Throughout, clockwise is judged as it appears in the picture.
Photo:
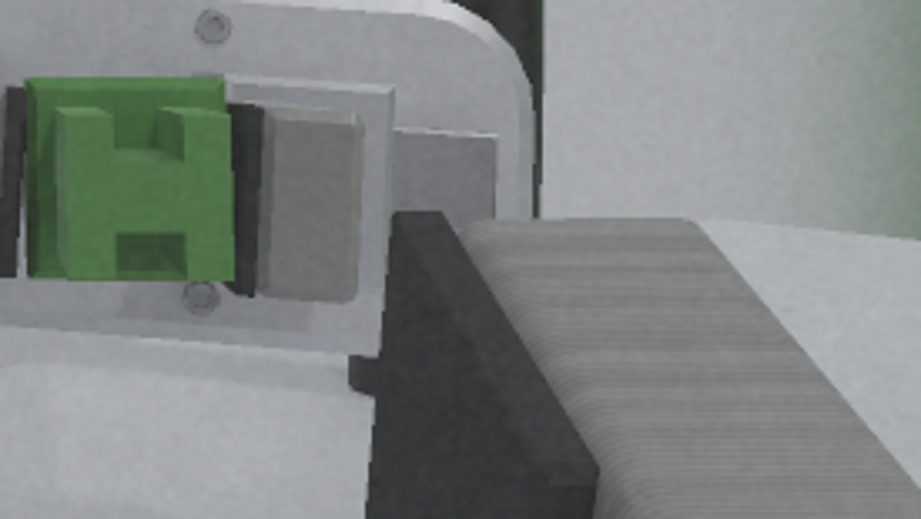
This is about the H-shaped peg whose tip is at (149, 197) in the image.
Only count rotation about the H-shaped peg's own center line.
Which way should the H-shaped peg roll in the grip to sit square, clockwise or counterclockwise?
clockwise
